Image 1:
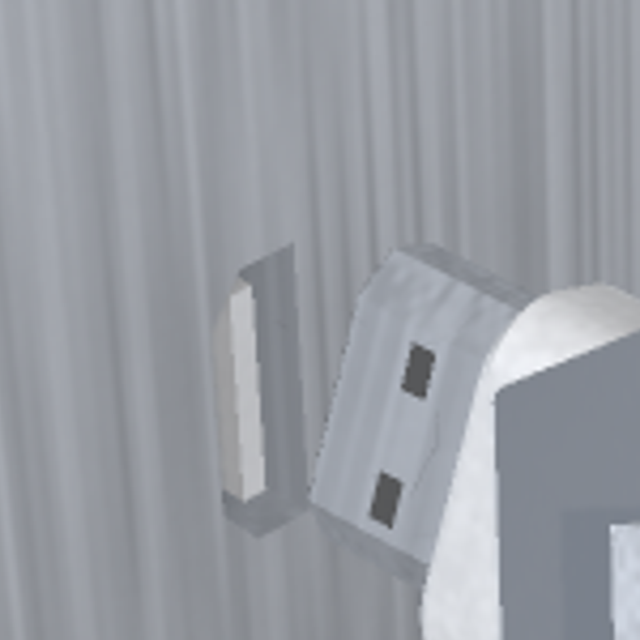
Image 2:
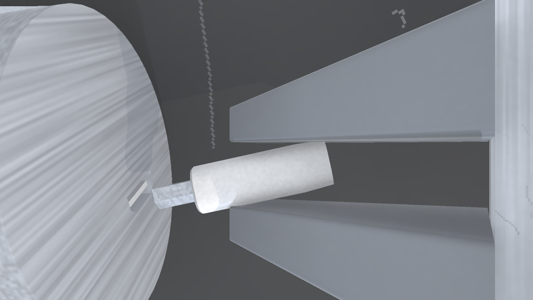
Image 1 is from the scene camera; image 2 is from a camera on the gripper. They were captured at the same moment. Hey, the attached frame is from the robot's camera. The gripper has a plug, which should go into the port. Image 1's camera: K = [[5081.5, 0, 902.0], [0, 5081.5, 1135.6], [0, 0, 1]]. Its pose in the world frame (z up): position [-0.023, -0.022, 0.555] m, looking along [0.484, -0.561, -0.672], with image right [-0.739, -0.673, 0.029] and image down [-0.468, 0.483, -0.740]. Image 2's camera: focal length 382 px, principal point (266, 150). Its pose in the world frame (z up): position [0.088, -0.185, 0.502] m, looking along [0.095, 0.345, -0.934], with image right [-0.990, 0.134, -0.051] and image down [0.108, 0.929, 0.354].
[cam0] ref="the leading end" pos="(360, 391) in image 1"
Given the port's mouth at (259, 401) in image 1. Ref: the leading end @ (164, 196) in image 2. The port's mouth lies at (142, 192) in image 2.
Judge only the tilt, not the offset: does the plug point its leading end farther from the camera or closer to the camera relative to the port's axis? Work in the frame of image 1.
Closer
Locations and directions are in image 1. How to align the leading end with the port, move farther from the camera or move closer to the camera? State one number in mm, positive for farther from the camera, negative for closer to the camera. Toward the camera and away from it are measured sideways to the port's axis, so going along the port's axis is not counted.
+2
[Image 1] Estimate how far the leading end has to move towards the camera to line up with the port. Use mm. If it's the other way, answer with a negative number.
-2
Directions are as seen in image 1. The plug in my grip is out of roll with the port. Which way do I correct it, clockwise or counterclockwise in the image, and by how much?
Counterclockwise, by 21°.
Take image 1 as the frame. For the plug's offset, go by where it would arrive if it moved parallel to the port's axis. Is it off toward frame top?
Yes
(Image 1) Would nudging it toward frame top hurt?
Yes
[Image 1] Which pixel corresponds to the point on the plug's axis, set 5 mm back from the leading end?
(445, 436)
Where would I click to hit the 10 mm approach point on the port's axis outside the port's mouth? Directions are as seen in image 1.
(411, 490)
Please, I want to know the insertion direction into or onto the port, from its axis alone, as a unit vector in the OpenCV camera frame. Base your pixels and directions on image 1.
[-0.74, -0.47, 0.48]
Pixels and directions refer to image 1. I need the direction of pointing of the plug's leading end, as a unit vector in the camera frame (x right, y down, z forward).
[-0.80, -0.45, 0.39]
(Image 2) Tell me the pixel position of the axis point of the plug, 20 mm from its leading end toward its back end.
(250, 177)
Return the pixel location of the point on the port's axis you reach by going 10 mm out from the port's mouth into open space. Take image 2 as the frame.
(183, 188)
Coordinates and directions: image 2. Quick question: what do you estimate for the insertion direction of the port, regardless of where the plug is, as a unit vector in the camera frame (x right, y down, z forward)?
[-0.99, 0.11, 0.09]
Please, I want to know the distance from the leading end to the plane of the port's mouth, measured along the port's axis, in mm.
7
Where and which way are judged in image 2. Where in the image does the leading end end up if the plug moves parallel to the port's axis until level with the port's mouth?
(136, 199)
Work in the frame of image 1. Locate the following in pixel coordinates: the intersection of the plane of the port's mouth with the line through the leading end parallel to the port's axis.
(258, 332)
